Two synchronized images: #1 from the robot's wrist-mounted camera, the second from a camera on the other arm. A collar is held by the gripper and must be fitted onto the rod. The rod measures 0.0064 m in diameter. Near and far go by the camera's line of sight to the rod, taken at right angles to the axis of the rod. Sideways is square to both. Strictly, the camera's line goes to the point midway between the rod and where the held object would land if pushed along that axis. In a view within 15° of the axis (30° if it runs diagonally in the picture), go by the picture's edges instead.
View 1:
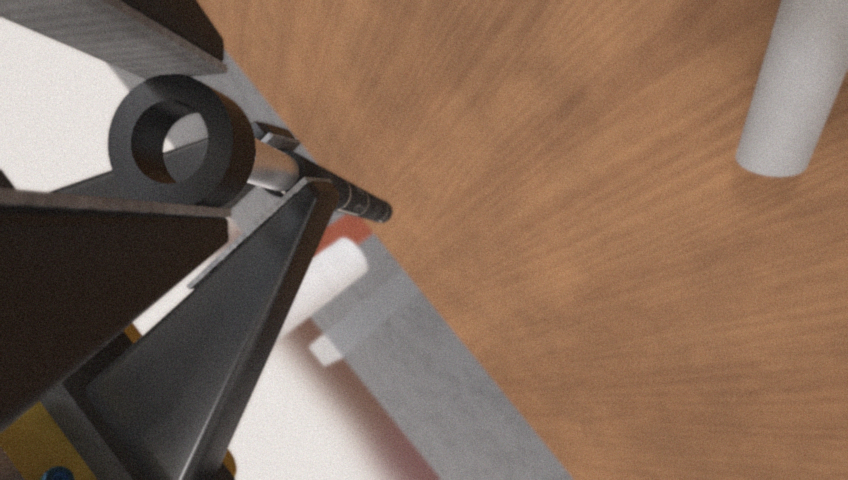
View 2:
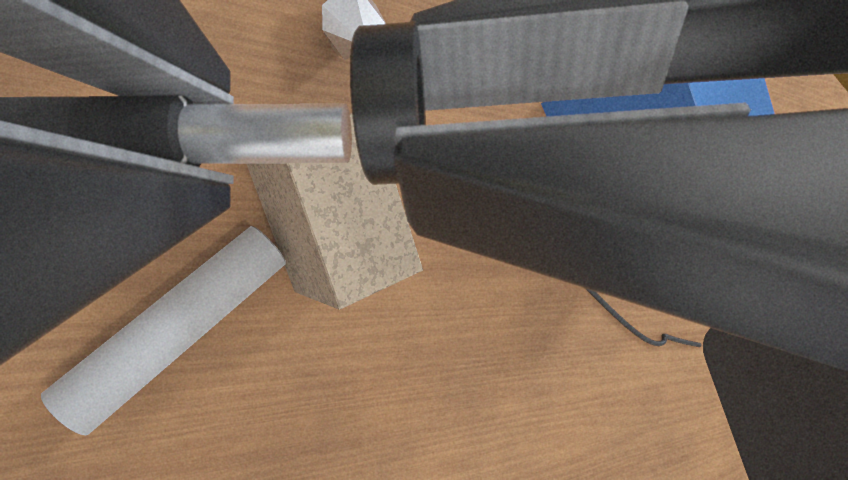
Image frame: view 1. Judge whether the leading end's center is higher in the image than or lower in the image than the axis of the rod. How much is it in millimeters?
1.3 mm lower

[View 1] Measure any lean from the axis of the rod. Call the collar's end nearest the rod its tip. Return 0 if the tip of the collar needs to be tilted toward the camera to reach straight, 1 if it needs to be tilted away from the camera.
1

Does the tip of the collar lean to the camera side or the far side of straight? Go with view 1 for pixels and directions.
It leans to the camera side, by 3°.

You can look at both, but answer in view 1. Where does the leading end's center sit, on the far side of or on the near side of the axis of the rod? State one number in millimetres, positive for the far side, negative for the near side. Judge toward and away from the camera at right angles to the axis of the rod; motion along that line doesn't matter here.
3.1

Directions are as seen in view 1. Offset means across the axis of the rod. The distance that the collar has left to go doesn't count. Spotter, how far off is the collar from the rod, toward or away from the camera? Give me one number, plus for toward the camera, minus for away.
-3.1 mm
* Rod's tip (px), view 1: (232, 153)
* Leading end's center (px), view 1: (198, 151)
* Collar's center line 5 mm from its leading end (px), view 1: (173, 143)
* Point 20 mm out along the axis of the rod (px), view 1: (131, 113)
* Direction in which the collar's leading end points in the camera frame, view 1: [0.14, 0.01, 0.99]
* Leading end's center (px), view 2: (366, 108)
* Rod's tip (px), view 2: (346, 133)
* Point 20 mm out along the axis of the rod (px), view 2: (529, 132)
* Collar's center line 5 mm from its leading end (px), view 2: (413, 105)
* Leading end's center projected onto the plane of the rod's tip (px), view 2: (342, 108)
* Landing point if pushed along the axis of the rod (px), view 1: (208, 154)

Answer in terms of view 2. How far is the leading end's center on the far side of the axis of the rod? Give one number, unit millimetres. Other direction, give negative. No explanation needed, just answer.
-2.1

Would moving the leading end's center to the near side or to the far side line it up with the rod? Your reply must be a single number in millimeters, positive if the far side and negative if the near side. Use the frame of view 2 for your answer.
2.1

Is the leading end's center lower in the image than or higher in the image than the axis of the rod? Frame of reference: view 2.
Higher

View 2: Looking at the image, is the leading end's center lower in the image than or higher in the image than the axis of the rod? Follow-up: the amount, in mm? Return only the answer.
2.6 mm higher
